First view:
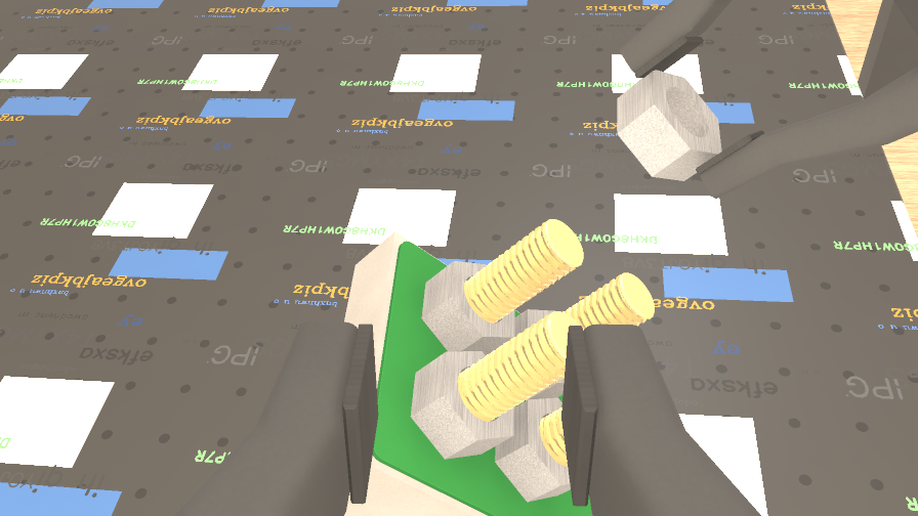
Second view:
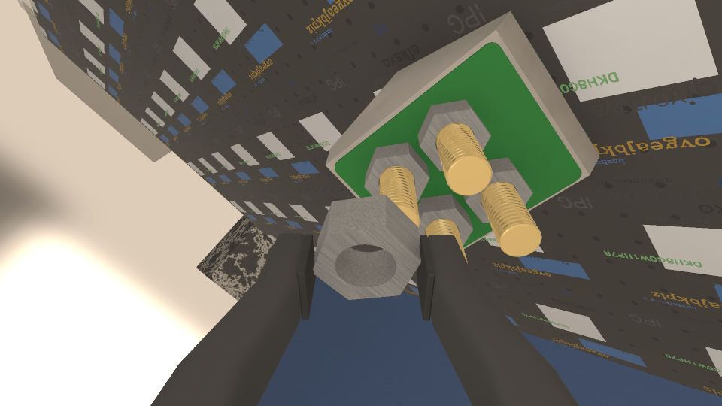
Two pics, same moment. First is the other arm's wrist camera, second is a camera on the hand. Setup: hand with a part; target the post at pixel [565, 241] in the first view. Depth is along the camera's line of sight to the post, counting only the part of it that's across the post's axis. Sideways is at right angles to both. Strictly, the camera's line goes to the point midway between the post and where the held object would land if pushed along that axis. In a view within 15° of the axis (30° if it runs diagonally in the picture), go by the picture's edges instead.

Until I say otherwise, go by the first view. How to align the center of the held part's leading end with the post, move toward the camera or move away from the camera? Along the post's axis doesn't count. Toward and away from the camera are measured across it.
Toward

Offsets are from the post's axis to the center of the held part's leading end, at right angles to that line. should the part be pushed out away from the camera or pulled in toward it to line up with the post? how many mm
pulled in toward the camera, 22.2 mm

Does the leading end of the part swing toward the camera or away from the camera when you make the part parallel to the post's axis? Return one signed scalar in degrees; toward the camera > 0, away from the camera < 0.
8

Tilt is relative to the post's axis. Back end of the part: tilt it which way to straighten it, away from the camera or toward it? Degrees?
Away from the camera, 8°
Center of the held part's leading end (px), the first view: (650, 140)
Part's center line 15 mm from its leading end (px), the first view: (683, 115)
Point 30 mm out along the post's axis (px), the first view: (632, 194)
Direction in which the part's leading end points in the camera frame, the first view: [-0.59, 0.47, 0.66]
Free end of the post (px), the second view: (398, 223)
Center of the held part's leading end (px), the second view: (367, 232)
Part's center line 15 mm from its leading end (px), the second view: (365, 262)
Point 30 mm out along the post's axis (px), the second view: (400, 264)
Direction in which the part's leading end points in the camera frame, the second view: [0.04, -0.62, 0.79]
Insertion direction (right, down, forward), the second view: [0.05, -0.50, 0.86]
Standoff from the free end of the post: 38.2 mm
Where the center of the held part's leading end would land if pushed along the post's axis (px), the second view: (370, 183)
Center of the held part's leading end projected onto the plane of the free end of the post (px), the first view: (569, 200)
